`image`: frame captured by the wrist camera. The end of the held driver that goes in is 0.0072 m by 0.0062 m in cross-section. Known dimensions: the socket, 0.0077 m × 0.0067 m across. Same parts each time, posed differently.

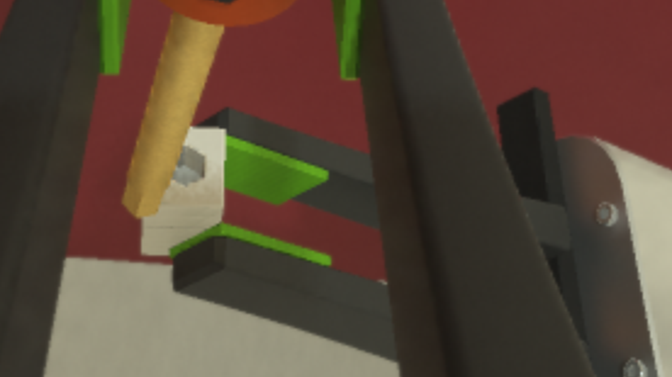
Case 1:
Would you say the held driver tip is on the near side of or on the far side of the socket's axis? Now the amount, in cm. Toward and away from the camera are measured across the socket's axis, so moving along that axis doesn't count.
Near side, 0.73 cm
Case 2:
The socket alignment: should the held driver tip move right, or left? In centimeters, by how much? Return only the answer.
Right, 0.70 cm
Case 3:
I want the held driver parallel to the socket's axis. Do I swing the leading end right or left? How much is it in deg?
Right, 6°
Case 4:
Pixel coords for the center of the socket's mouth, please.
(185, 164)

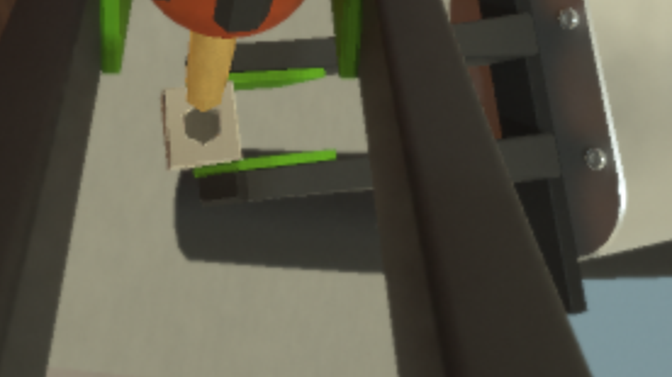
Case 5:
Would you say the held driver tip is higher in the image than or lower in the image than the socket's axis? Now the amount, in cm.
Higher, 0.44 cm
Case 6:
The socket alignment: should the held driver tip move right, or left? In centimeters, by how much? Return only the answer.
Right, 0.05 cm
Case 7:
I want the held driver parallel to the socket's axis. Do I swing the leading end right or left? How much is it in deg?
Left, 1°
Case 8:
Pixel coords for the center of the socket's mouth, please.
(202, 123)

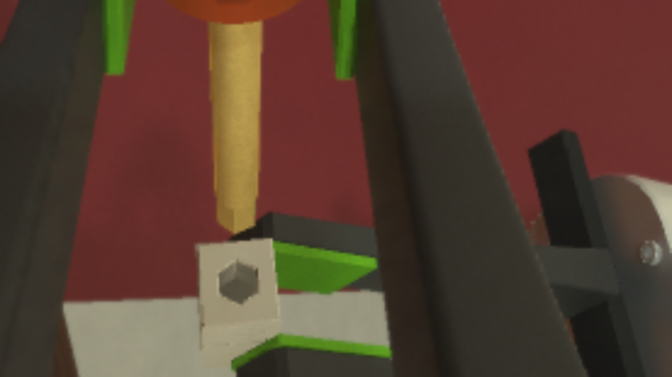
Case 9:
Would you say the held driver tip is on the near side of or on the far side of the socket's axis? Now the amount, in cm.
Far side, 0.63 cm
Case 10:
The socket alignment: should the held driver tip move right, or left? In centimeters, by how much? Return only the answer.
Right, 0.07 cm
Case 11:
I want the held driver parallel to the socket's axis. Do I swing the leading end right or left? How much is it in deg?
Left, 1°
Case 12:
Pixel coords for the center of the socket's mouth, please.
(237, 281)

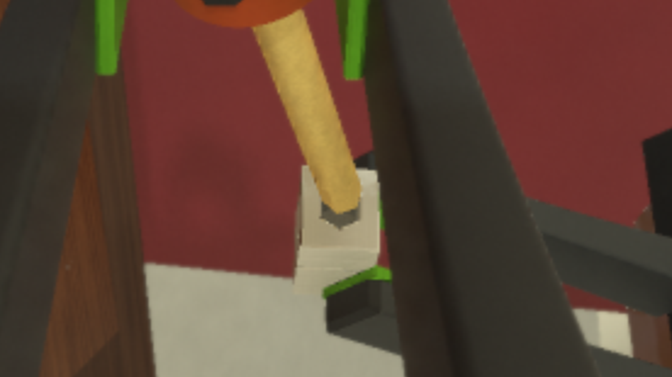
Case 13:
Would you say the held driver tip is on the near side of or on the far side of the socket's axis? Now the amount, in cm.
0.00 cm
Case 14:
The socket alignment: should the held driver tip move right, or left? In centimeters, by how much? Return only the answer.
0.00 cm
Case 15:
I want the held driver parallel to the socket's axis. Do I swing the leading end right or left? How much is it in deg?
Left, 13°
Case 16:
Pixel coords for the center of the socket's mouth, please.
(340, 206)
